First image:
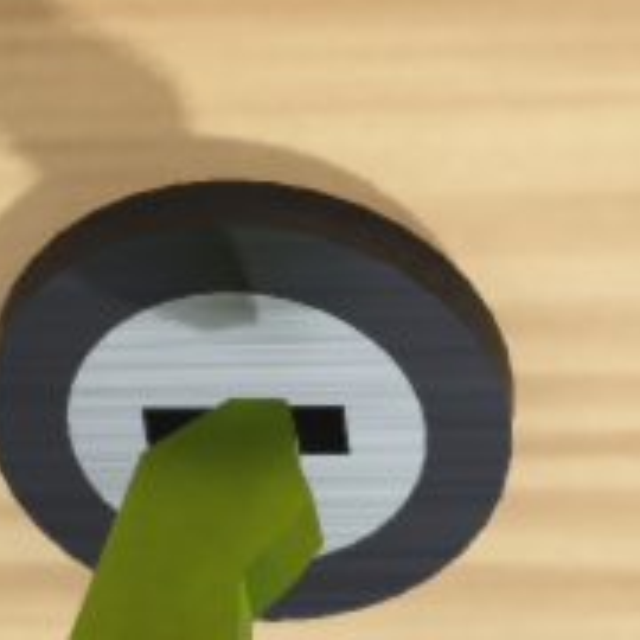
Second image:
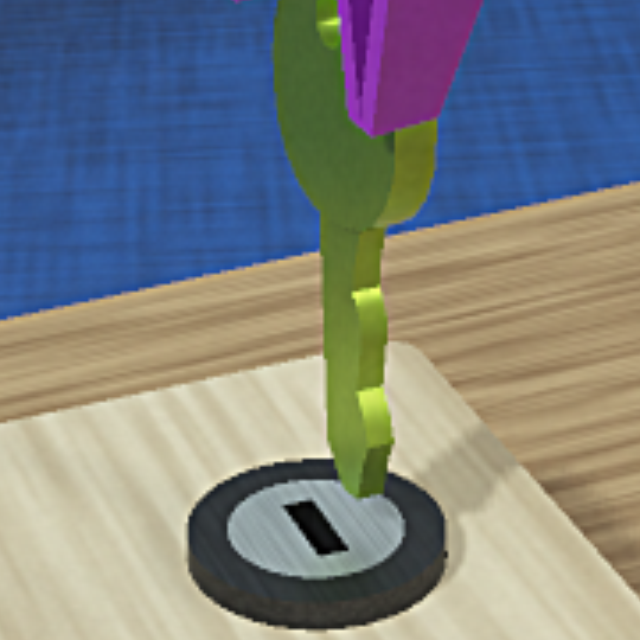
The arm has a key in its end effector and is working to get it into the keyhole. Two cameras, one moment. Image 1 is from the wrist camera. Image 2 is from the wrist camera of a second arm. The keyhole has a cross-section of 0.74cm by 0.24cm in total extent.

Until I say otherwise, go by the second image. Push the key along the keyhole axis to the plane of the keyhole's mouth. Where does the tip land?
(363, 527)
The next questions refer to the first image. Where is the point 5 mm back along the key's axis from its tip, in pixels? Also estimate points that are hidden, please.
(230, 518)
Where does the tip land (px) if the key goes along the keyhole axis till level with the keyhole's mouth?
(270, 360)
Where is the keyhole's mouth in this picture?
(245, 430)
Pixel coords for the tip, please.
(264, 422)
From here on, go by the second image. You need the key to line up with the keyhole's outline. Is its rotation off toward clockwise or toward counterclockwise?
It's off toward counterclockwise.
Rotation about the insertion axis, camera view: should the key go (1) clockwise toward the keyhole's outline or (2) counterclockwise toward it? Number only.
1
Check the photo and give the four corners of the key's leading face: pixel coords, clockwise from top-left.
(343, 489), (369, 483), (382, 493), (357, 499)
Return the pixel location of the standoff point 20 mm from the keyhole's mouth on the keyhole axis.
(310, 294)
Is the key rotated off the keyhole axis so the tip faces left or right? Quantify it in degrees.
right, 1°
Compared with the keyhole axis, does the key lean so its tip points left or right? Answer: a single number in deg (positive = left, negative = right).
-1
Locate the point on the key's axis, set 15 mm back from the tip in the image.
(357, 301)
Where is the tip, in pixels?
(363, 491)
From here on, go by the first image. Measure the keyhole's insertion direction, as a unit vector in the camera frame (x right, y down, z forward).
[0.13, -0.51, 0.85]
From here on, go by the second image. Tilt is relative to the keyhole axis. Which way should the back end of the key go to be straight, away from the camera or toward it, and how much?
Toward the camera, 9 degrees.
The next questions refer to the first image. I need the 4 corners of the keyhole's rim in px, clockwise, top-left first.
(141, 406), (344, 403), (350, 454), (149, 456)
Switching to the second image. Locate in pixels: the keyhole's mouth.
(315, 527)
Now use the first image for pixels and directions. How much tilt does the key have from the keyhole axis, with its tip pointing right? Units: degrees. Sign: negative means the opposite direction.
9
